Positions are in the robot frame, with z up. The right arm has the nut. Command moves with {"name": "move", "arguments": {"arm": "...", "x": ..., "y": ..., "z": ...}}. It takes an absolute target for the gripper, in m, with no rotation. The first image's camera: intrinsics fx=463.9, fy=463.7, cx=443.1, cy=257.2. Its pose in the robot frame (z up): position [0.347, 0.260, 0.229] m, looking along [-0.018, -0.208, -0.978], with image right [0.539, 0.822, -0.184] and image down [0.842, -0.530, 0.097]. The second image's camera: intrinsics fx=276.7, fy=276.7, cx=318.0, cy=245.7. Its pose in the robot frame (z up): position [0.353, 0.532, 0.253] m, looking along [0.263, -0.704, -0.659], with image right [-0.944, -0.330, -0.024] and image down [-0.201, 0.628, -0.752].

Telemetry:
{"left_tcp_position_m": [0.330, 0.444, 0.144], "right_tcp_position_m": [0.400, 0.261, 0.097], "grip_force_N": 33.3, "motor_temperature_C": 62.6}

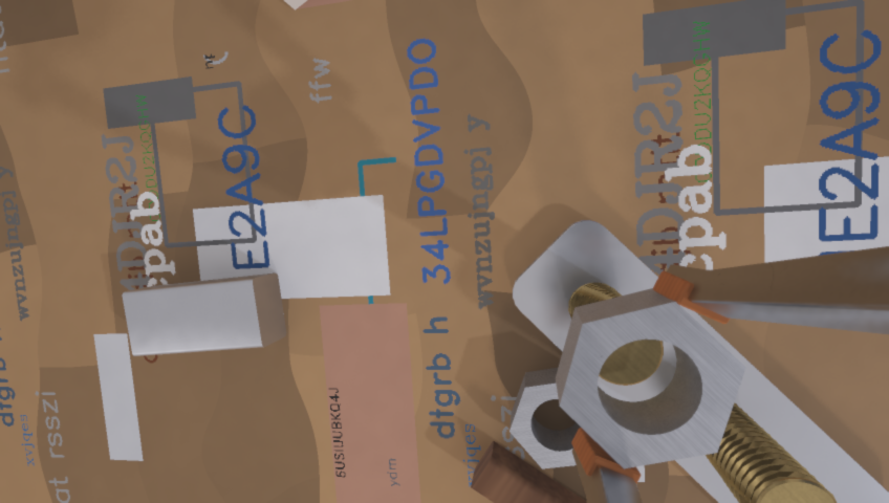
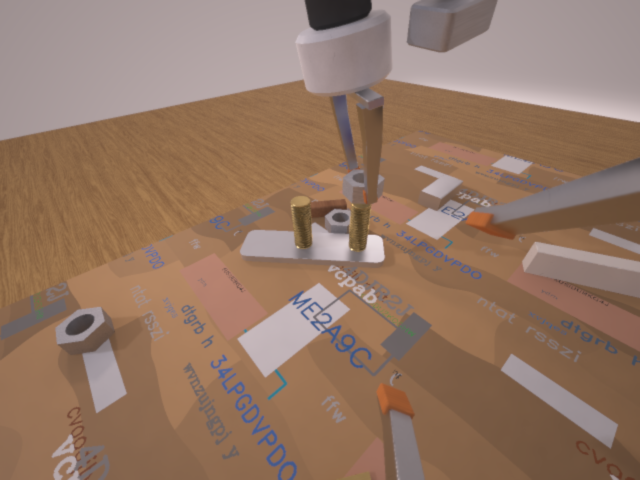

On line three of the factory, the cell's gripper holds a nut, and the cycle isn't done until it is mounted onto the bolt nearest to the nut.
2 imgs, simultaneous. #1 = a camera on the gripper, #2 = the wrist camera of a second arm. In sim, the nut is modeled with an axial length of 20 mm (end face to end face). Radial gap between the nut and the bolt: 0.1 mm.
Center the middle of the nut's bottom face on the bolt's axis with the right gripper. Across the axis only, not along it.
{"name": "move", "arguments": {"arm": "right", "x": 0.400, "y": 0.261, "z": 0.097}}

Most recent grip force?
33.3 N
